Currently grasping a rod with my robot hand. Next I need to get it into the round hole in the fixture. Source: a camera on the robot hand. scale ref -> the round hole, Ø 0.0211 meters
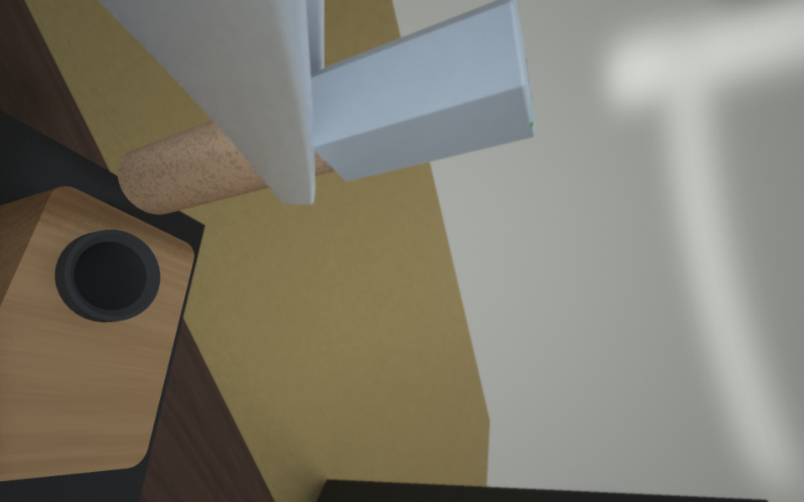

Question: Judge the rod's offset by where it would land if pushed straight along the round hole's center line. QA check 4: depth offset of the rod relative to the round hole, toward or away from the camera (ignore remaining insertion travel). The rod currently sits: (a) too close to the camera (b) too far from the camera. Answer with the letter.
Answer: b

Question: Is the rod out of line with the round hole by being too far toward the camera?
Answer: No

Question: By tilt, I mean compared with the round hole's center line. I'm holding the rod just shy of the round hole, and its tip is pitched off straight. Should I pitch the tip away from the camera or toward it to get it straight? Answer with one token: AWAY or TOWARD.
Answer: TOWARD

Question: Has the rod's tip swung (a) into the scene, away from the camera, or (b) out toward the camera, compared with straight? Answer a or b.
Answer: a

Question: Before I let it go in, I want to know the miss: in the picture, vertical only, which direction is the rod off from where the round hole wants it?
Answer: Up

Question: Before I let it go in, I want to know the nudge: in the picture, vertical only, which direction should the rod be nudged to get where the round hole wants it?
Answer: Down
